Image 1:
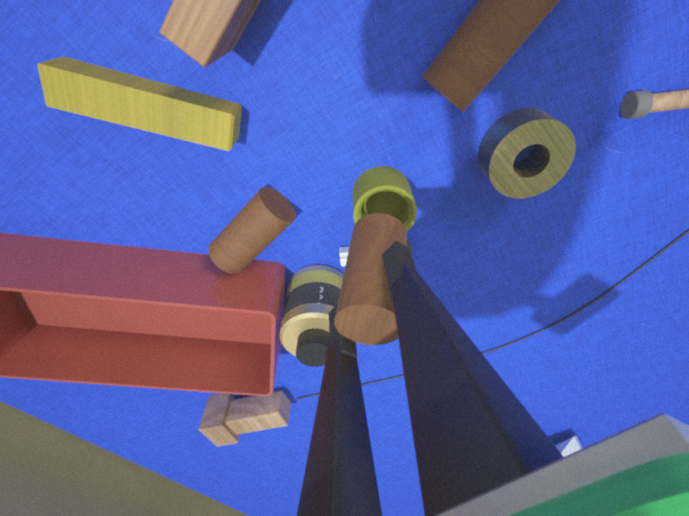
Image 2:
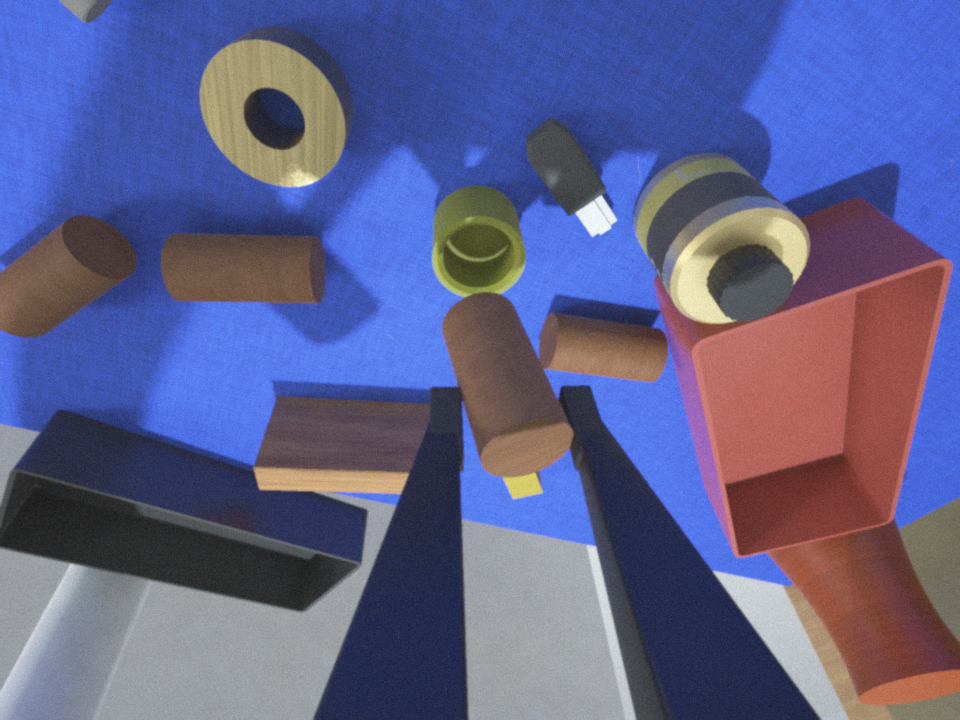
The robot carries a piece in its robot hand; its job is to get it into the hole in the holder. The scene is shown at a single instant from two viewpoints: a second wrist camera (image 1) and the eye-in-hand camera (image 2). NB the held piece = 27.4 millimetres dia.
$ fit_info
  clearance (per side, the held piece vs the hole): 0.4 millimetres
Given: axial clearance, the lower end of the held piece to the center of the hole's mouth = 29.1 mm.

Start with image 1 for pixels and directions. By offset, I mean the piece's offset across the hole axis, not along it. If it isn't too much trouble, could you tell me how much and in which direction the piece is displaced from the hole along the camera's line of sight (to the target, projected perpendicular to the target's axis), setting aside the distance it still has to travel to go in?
6.5 mm toward the camera

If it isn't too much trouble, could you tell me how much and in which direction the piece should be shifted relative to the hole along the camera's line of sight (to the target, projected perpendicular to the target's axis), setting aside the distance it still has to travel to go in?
6.5 mm away from the camera

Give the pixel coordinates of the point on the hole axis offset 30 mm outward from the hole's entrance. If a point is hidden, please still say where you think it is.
(390, 244)

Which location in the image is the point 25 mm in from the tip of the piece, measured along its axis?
(375, 271)

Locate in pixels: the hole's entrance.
(385, 214)

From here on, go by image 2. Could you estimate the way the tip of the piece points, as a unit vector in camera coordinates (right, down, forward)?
[-0.25, -0.69, 0.68]

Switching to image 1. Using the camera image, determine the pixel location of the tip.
(379, 234)

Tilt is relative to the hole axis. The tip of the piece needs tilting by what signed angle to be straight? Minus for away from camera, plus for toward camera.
-5.8°

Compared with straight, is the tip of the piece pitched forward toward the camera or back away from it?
The tip is pitched forward toward the camera.

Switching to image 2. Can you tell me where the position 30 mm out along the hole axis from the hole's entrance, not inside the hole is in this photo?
(483, 306)

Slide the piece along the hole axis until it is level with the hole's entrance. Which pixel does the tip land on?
(475, 277)

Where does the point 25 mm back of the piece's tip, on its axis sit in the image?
(498, 373)

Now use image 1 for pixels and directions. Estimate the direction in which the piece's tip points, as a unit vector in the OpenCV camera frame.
[0.15, -0.70, 0.70]

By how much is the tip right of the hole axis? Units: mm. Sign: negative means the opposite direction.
-4.8

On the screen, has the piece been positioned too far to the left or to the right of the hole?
It has been positioned too far to the left.

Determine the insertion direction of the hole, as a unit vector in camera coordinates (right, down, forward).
[-0.01, -0.60, 0.80]

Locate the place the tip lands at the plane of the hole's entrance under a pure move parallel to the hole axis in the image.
(375, 206)

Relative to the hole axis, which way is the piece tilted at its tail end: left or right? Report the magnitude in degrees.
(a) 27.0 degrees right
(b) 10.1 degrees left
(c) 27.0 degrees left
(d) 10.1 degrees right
b

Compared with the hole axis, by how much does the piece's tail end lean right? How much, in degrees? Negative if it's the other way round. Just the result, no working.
-10.1

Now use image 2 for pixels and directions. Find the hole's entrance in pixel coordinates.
(479, 260)

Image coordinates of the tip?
(479, 323)

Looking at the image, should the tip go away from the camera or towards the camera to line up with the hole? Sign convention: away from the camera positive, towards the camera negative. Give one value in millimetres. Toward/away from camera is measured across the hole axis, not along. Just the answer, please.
-7.8

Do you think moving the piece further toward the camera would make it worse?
No
